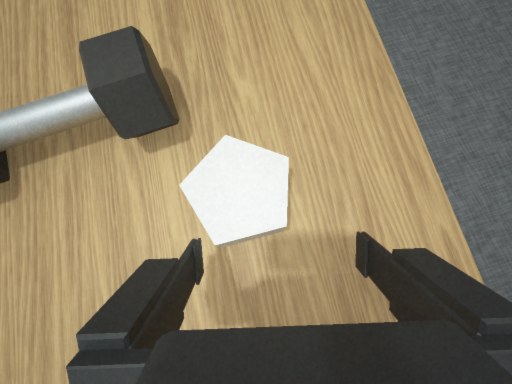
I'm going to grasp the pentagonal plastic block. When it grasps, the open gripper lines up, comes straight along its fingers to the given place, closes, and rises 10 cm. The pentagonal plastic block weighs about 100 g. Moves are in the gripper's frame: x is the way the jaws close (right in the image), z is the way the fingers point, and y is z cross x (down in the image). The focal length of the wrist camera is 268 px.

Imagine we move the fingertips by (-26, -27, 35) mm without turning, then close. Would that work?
Yes

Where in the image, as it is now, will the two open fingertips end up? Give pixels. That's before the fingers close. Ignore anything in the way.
(172, 199) and (300, 193)

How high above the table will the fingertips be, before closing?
20 mm

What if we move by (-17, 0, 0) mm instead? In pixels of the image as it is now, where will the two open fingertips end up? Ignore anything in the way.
(173, 256) and (326, 250)

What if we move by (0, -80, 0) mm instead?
(190, 113) and (359, 105)

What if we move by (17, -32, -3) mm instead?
(227, 201) and (389, 194)

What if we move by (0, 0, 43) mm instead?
(214, 231) and (334, 226)

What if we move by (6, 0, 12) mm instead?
(215, 246) and (357, 240)

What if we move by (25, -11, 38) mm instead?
(246, 216) and (371, 211)
